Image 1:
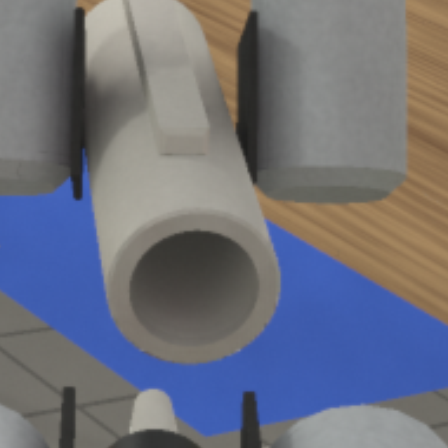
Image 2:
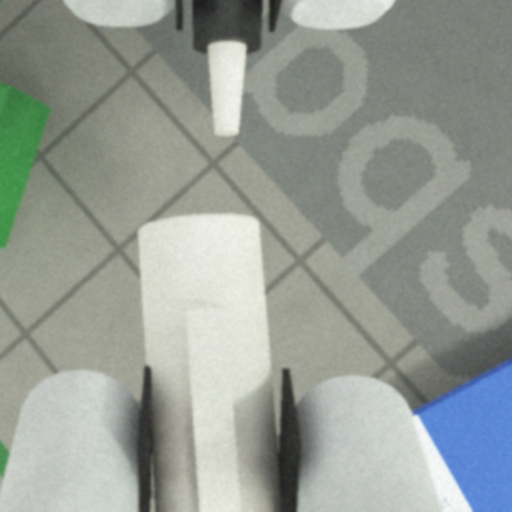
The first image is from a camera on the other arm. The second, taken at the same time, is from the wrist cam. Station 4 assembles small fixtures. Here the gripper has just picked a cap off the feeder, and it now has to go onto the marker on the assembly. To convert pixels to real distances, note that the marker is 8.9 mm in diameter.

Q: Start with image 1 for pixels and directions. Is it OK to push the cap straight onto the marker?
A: No. Tilt the cap's back end 5 deg right and 3 deg farther from the camera, pivoting on its leading end. Shift the cap 3.4 mm left and 3.6 mm farther from the camera. Then guide it straight on.
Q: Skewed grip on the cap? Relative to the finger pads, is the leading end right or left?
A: Right
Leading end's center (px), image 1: (194,289)
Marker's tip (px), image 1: (152,405)
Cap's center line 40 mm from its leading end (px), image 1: (146,88)
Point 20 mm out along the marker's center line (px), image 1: (150,283)
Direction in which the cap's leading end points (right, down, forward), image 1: [0.05, 0.35, -0.93]
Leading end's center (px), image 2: (198,224)
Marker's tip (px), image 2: (226,133)
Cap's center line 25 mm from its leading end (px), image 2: (215,457)
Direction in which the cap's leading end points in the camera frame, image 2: [-0.06, -0.97, 0.23]
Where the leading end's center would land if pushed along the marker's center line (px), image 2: (199,125)
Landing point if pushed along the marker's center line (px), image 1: (198,358)
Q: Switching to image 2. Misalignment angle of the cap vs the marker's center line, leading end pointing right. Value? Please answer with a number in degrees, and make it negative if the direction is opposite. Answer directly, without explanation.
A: -5
